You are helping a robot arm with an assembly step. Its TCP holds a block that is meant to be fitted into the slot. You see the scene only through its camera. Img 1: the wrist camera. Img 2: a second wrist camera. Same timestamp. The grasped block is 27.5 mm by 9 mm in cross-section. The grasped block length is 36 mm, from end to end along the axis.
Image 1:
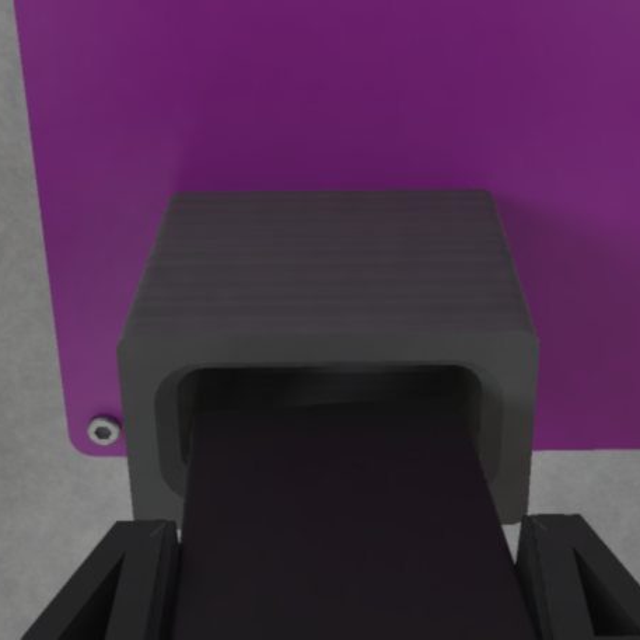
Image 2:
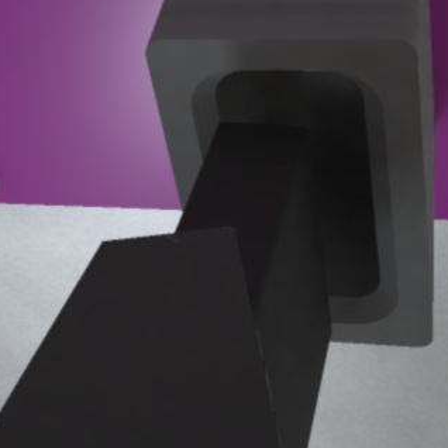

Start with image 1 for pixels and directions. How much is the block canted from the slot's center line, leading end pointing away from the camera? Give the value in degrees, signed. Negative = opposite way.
+4.4
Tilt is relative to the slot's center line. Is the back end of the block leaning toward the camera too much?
Yes
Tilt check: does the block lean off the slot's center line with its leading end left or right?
Left
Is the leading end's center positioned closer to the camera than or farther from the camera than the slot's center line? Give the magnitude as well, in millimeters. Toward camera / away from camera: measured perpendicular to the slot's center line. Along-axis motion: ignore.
Closer, 2 mm
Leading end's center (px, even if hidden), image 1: (328, 438)
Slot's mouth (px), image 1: (329, 434)
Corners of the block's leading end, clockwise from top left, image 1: (198, 413), (453, 397), (452, 462), (202, 479)
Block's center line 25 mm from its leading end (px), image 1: (348, 623)
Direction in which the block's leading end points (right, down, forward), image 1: [-0.10, -0.29, 0.95]
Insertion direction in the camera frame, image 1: [-0.02, -0.36, 0.93]
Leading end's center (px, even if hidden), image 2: (278, 228)
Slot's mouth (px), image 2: (299, 206)
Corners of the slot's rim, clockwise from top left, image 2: (206, 84), (359, 85), (381, 314), (250, 306)
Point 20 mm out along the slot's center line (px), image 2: (274, 383)
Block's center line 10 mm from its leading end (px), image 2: (256, 306)
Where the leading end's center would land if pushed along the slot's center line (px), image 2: (282, 207)
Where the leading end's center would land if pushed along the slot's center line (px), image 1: (328, 420)
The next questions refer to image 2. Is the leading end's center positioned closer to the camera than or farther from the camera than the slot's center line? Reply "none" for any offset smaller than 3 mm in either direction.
none
